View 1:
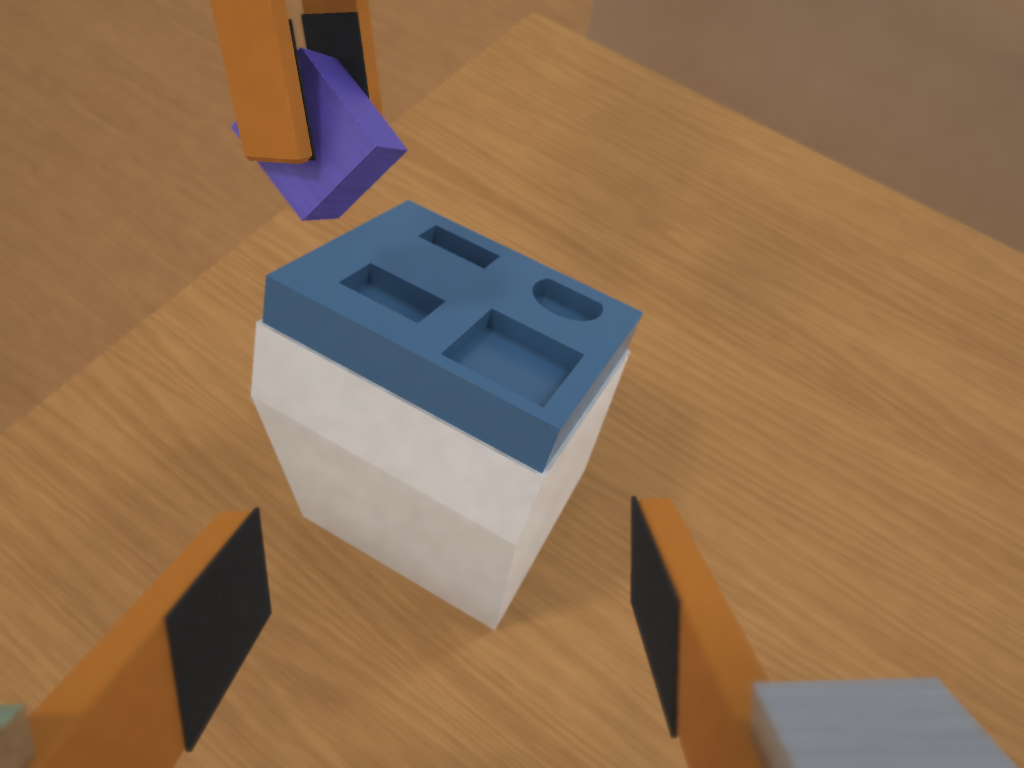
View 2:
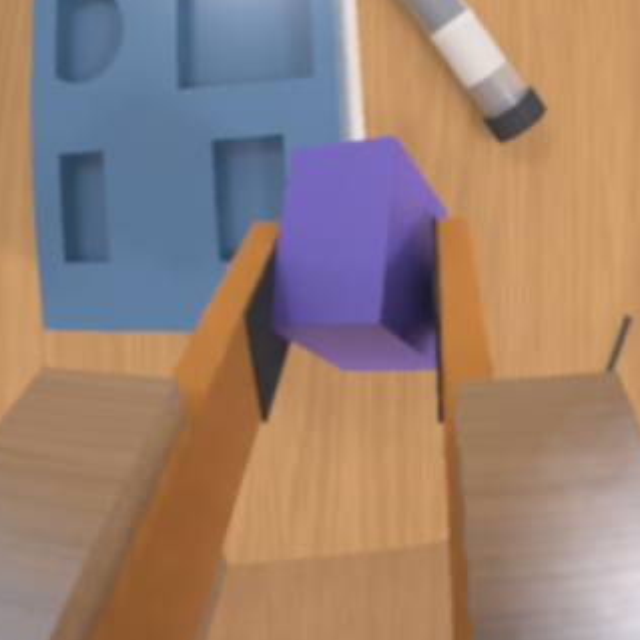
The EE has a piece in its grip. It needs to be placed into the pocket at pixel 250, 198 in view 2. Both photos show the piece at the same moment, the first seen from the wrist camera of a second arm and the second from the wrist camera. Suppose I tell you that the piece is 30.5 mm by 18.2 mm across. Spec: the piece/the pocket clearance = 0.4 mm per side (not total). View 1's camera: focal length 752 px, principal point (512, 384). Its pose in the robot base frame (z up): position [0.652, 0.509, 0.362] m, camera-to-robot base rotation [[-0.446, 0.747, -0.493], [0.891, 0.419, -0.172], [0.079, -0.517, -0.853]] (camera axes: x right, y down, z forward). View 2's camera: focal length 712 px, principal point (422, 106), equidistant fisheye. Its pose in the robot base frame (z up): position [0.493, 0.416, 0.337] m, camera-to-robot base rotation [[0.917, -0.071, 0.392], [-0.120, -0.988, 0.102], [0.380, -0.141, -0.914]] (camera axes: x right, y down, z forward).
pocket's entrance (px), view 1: (393, 291)
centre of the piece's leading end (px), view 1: (286, 175)
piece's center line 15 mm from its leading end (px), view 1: (322, 137)
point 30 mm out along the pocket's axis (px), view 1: (409, 212)
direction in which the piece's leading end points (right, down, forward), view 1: [-0.74, 0.56, 0.38]
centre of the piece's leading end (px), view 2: (397, 291)
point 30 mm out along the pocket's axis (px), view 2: (215, 199)
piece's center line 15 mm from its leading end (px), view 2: (365, 261)
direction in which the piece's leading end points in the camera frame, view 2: [0.32, 0.54, 0.78]
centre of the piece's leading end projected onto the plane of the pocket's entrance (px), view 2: (405, 265)
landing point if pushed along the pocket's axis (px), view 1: (274, 310)

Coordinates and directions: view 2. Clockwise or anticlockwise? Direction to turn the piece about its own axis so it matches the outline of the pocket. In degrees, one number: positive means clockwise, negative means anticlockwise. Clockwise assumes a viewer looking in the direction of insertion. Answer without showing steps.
-3

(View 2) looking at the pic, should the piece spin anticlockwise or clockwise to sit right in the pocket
anticlockwise

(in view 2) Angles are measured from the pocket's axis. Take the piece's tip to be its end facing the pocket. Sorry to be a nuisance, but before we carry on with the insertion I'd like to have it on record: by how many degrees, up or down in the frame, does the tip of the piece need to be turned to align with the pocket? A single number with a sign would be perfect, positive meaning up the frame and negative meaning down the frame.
+26°

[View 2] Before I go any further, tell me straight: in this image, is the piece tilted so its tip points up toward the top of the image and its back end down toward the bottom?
No

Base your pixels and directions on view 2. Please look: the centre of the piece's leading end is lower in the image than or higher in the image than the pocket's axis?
lower

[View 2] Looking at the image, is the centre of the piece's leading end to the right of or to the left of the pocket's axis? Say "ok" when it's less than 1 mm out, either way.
right

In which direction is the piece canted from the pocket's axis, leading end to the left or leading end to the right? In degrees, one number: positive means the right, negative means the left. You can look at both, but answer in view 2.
18

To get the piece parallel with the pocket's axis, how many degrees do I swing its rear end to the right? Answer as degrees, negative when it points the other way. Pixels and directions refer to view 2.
18

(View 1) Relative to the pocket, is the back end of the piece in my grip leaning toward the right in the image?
Yes

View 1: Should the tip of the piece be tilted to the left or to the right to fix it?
The tip should be tilted to the right.
